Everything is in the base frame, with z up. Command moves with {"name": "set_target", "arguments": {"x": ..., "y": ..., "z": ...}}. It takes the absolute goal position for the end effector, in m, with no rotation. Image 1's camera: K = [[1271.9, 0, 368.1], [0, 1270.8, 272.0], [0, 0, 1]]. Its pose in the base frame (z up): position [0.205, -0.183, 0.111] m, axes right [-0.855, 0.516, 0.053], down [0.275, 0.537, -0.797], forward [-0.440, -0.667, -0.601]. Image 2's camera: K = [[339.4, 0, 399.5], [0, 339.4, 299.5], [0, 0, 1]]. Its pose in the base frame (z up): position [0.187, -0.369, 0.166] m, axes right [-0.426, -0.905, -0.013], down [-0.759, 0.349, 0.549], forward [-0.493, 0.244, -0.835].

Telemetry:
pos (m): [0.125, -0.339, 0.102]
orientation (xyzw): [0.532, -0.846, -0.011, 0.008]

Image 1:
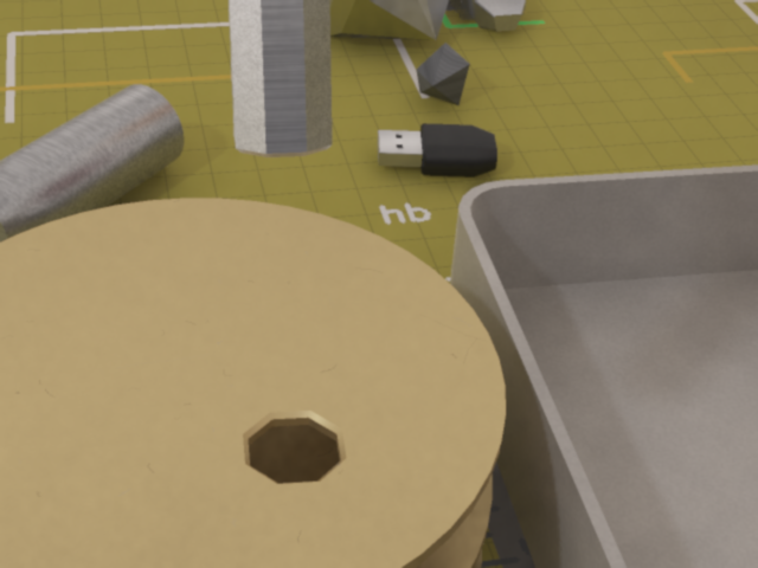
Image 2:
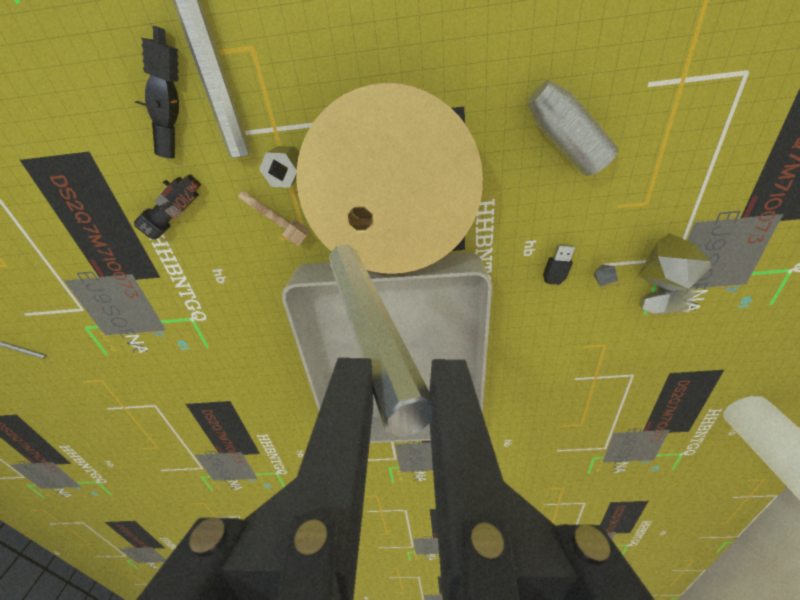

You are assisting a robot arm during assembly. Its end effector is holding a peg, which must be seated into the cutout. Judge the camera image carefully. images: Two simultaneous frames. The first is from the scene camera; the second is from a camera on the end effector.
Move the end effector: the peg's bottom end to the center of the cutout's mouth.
{"name": "set_target", "arguments": {"x": 0.122, "y": -0.339, "z": 0.044}}
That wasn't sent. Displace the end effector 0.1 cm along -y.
{"name": "set_target", "arguments": {"x": 0.125, "y": -0.340, "z": 0.102}}
